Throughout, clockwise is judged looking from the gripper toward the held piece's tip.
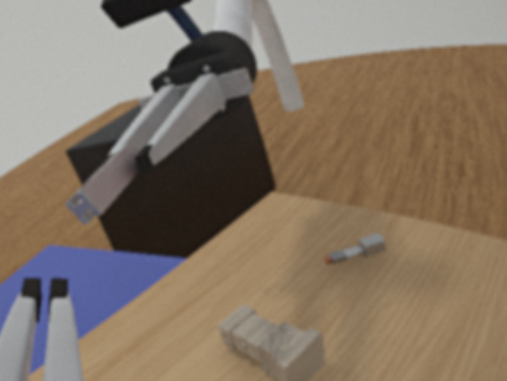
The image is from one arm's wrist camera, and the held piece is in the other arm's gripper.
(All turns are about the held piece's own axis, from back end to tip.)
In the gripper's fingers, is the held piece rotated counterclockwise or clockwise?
Clockwise

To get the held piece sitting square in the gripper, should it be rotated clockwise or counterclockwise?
Counterclockwise
